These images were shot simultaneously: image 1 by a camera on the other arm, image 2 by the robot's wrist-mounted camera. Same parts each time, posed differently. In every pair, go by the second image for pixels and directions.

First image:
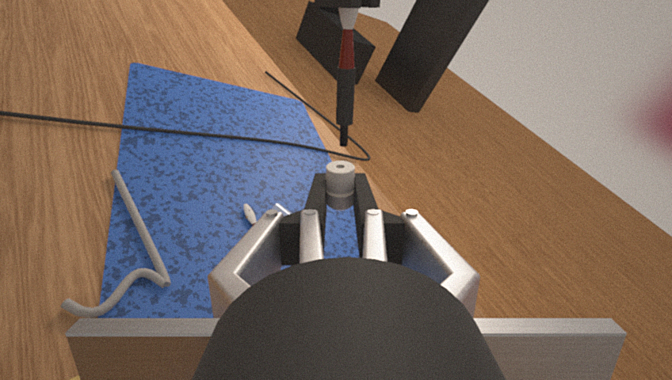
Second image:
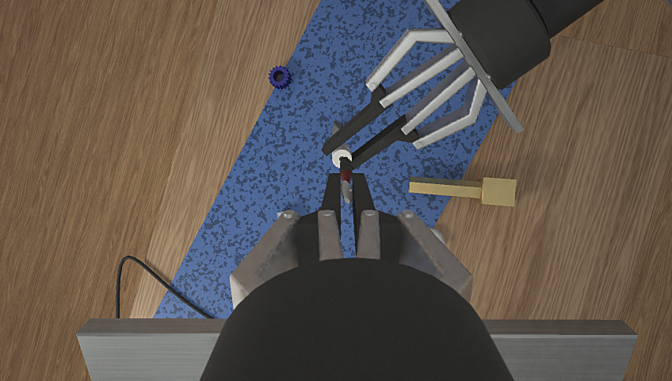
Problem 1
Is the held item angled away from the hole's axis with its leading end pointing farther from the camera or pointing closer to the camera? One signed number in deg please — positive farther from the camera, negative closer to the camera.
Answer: +1
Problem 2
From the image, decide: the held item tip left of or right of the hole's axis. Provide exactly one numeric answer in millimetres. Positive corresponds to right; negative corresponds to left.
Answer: +2.5
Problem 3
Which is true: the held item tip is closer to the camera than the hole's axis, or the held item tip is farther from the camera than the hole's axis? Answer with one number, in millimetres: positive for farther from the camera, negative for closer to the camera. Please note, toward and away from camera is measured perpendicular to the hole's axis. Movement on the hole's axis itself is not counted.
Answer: -3.4
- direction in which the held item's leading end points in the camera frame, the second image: [0.02, -0.35, 0.94]
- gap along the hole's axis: 13.4 mm

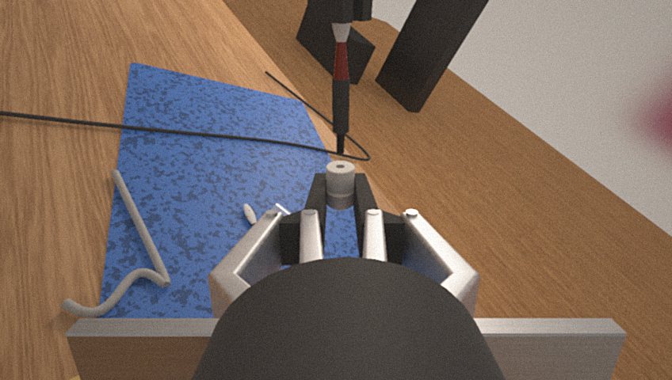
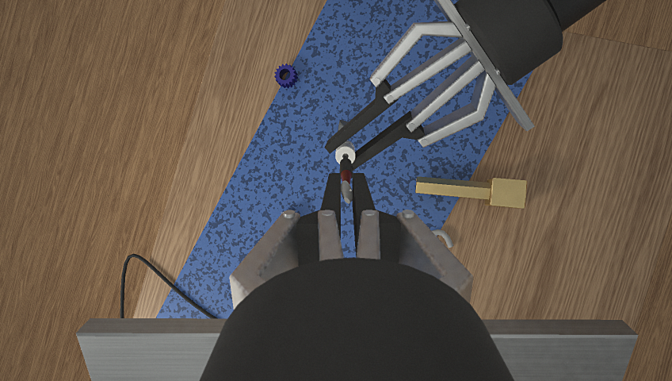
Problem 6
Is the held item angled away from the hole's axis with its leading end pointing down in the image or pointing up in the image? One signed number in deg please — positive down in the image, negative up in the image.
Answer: 0
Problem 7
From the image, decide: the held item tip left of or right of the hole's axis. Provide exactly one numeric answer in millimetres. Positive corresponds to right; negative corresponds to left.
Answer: 0.0
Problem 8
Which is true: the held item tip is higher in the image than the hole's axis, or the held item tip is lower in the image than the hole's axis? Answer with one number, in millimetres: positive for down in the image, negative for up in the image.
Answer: 0.0
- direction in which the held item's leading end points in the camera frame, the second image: [0.02, -0.35, 0.94]
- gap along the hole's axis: 8.0 mm

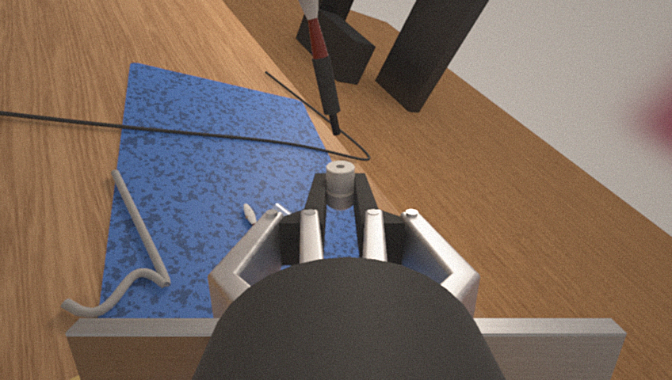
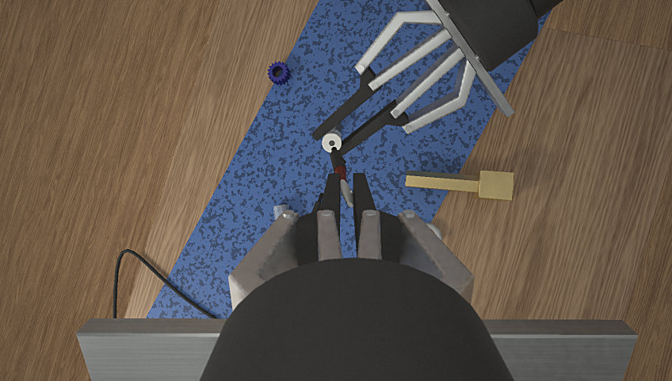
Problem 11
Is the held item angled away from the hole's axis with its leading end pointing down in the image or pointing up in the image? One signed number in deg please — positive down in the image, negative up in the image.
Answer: -9
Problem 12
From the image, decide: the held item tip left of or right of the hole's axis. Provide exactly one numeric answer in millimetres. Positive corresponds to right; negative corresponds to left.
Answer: +2.1
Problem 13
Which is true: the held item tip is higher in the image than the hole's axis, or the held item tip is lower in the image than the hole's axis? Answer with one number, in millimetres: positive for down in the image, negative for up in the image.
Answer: +0.6
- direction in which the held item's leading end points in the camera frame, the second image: [-0.11, -0.46, 0.88]
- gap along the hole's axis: 18.2 mm

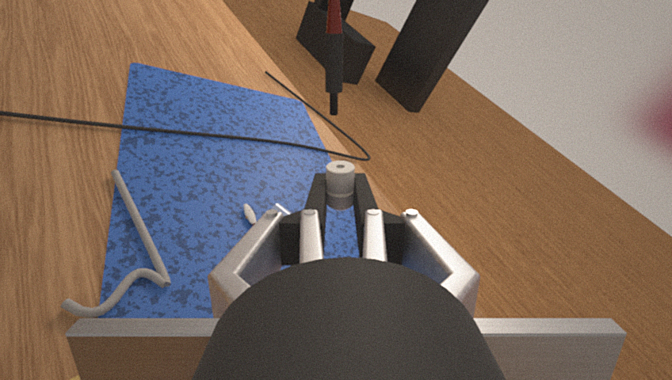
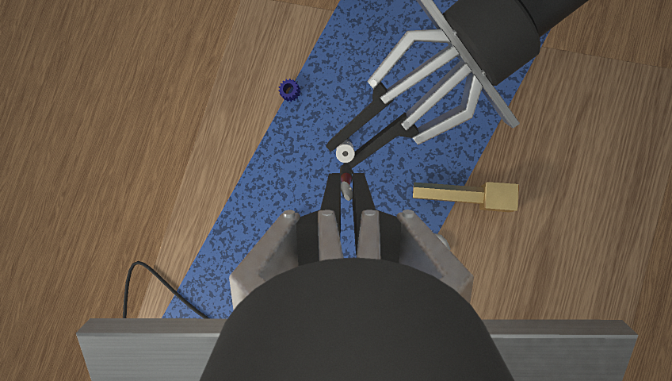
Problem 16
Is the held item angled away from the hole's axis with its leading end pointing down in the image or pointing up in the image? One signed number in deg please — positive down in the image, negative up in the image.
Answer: 0
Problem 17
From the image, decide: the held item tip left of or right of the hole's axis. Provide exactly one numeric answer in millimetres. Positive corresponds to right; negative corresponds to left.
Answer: +0.1
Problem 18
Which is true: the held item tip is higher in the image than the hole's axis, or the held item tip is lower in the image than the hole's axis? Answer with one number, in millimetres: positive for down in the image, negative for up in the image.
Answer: +4.3
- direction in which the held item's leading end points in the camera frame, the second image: [0.02, -0.27, 0.96]
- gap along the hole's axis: 26.9 mm
